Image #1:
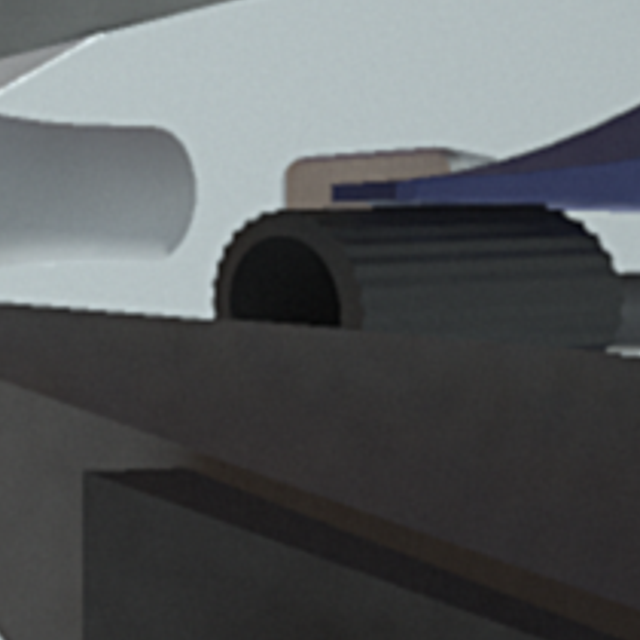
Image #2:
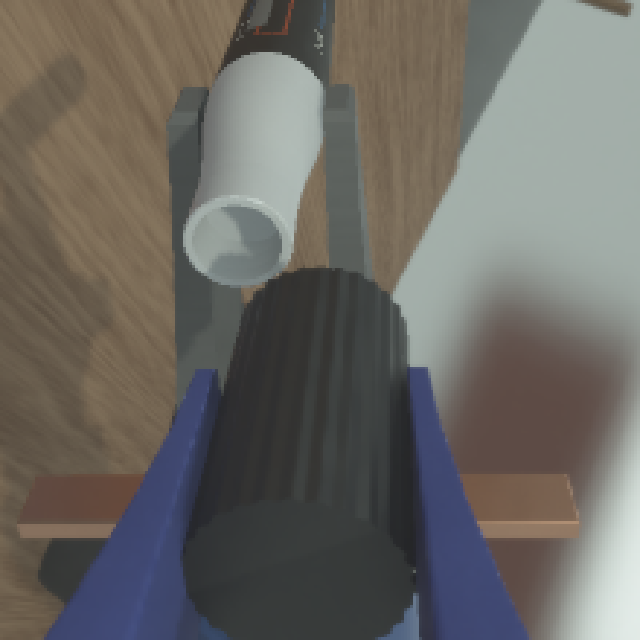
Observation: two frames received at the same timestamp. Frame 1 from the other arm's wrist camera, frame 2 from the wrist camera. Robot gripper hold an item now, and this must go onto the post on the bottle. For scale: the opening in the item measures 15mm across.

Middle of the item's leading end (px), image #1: (281, 307)
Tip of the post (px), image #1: (150, 195)
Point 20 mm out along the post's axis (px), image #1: (312, 198)
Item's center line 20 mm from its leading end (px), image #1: (443, 299)
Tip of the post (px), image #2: (237, 243)
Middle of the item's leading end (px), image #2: (323, 334)
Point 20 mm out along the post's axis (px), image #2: (212, 353)
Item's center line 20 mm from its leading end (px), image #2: (308, 478)
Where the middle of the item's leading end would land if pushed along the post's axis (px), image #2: (327, 275)
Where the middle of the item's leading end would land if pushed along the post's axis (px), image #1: (183, 307)
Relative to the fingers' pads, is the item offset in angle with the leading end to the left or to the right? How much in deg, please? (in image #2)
2° right
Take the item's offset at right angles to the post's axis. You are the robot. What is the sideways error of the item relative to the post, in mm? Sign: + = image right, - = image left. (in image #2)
+12.3 mm
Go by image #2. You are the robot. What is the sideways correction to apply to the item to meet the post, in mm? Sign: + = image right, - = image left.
-12.3 mm
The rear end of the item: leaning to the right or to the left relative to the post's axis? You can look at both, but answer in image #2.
Left
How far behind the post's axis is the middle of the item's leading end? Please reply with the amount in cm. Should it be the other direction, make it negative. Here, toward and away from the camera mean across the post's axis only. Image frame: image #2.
0.32
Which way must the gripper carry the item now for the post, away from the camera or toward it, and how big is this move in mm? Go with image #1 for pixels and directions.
Away from the camera, 5.2 mm.
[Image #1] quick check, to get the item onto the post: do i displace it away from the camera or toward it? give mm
away from the camera, 5.2 mm
